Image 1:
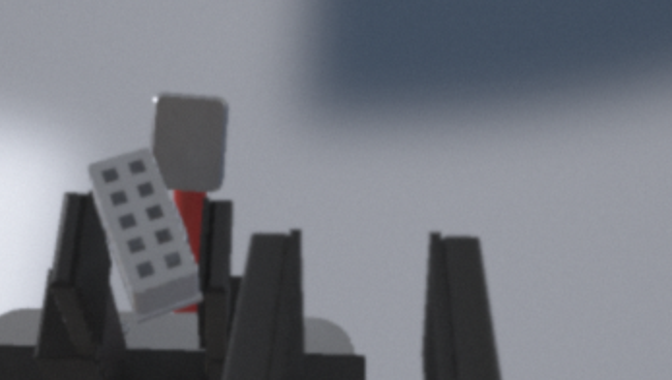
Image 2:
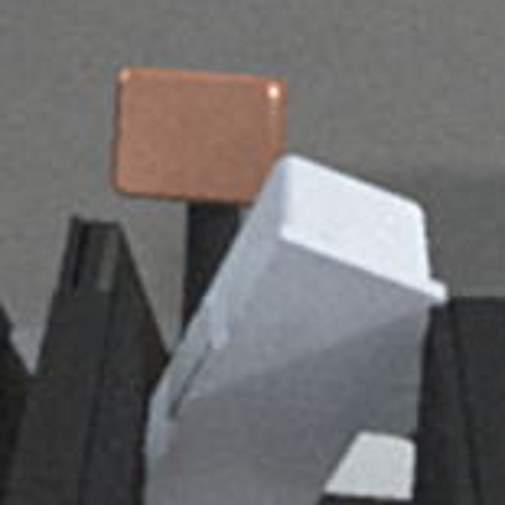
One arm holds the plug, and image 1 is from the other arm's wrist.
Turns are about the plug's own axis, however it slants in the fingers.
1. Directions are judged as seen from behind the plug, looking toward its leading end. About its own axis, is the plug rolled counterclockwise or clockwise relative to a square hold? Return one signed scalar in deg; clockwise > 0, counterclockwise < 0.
24

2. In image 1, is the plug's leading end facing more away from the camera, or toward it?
toward
